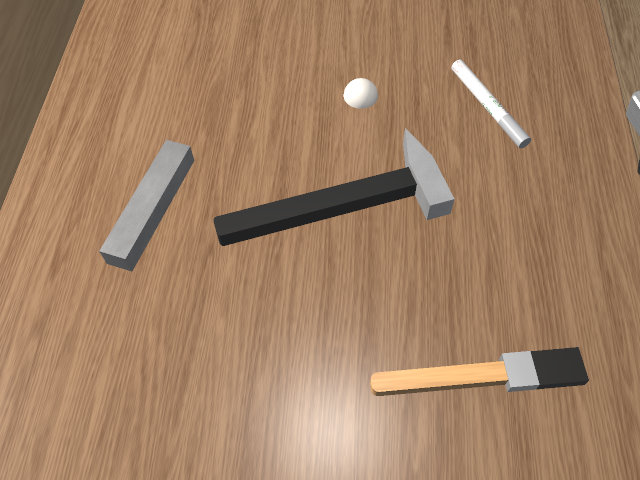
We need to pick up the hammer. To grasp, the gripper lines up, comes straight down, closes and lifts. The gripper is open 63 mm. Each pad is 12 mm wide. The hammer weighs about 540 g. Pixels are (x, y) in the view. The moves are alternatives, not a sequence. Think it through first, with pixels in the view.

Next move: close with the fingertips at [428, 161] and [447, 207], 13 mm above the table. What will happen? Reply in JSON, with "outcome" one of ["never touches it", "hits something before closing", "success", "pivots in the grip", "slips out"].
Way in: a finger hits the hammer at [423, 152].
Answer: {"outcome": "hits something before closing"}

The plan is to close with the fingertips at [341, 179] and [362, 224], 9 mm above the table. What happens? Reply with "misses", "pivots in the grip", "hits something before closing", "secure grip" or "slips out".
Way in: clear.
The fingers overlap it by 11 mm from their tips.
Width at the pads: 24 mm
Once gripped, the pads press on it head-on.
Weight: about 540 g
Center of mass: [412, 181], 69 mm horizontally from the middle of where it's gripped
That's more twist than the pads can resist.
Answer: pivots in the grip

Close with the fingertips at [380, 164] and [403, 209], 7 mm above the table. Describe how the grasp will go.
Way in: clear.
The fingers overlap it by 13 mm from their tips.
Width at the pads: 24 mm
Once gripped, the pads press on it head-on.
Weight: about 540 g
Center of mass: [412, 181], 21 mm horizontally from the middle of where it's gripped
The pads can hold that.
Answer: It's held firmly, and lifts cleanly.
